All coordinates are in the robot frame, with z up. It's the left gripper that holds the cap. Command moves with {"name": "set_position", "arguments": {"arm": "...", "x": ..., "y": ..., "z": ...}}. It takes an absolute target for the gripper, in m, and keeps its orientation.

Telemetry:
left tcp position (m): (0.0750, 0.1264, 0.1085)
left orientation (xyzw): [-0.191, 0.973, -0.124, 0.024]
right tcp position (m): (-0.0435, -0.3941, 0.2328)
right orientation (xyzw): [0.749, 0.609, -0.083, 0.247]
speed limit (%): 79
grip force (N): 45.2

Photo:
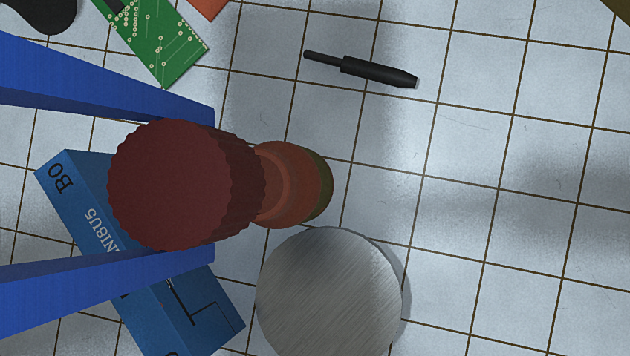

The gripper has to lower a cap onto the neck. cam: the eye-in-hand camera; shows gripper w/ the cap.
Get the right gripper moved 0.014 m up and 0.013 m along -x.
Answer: {"name": "set_position", "arguments": {"arm": "right", "x": -0.0565, "y": -0.3941, "z": 0.2468}}
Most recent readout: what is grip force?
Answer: 45.2 N
